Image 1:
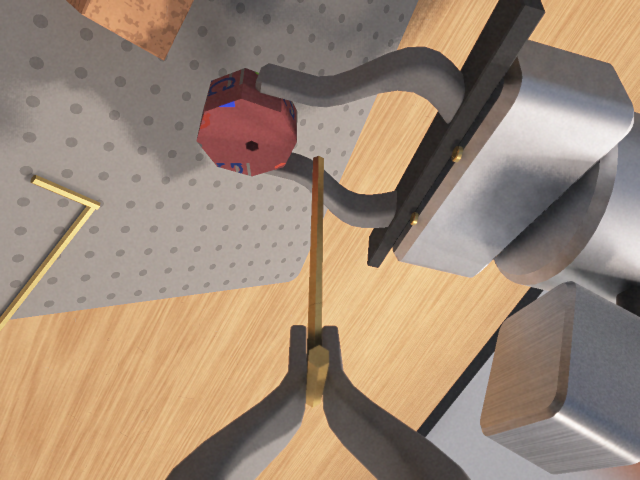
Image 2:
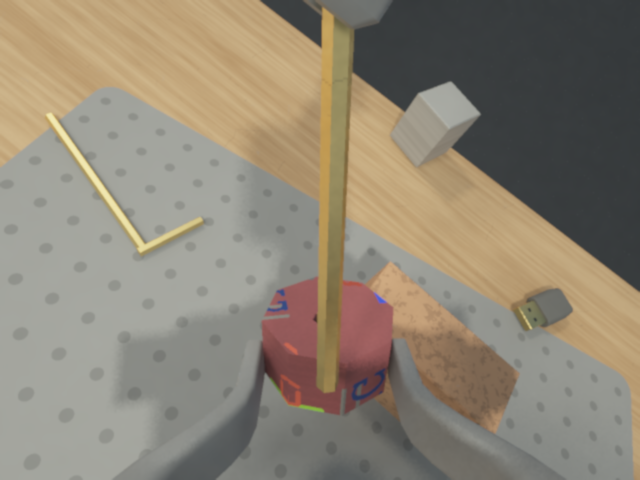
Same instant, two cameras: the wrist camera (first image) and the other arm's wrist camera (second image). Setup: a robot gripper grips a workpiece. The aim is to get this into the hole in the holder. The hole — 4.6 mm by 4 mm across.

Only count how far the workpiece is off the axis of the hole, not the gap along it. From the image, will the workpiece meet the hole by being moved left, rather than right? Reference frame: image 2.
Yes
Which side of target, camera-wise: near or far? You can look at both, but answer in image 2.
Near.
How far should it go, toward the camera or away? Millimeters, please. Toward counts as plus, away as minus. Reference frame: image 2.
-22 mm
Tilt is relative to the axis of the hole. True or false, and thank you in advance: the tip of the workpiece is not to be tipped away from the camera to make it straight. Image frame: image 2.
False
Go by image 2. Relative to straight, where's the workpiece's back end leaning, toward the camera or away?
It's leaning away from the camera.
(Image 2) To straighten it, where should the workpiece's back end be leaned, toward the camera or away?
It should be leaned toward the camera.
